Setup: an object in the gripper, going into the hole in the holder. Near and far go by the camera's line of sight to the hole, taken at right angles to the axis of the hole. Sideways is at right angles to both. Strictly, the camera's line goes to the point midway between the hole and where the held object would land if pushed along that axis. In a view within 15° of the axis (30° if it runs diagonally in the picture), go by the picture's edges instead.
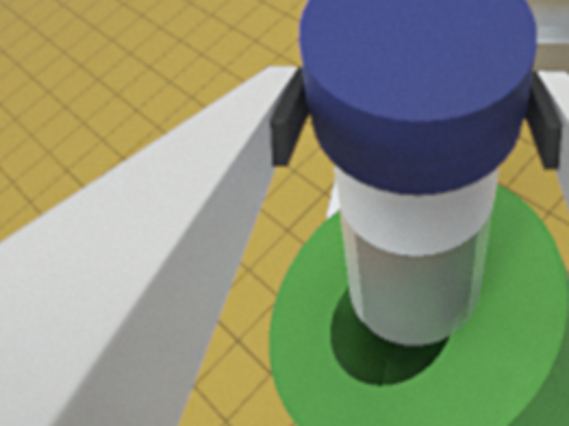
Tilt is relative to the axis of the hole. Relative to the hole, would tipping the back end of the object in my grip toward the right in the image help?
No

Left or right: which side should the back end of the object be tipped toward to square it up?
Left

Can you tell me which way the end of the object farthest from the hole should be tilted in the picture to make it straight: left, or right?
Left

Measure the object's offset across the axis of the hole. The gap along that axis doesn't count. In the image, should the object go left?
Yes
